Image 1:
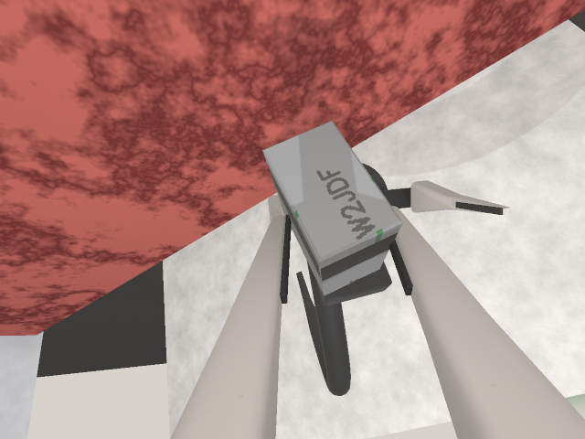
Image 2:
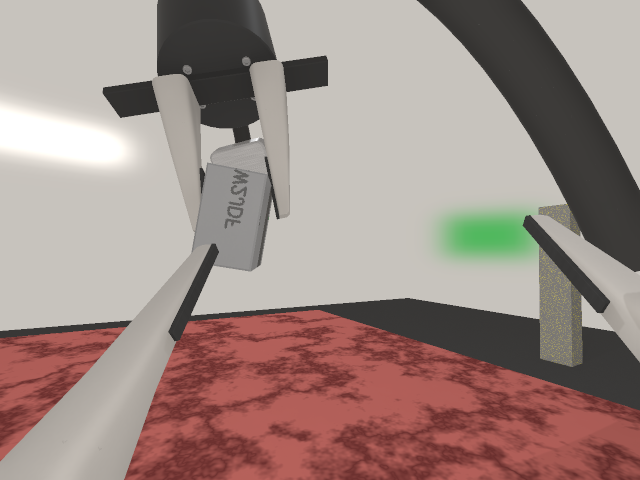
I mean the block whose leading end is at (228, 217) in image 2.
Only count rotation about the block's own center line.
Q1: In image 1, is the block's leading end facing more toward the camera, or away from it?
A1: Away
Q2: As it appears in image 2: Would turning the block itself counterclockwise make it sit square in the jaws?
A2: Yes
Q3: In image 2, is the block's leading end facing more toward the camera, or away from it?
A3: Toward
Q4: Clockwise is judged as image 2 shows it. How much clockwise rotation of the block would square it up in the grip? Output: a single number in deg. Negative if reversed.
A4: -22
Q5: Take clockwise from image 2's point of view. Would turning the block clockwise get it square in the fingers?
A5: No
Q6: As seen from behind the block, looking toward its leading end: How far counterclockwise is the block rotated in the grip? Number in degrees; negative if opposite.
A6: 22
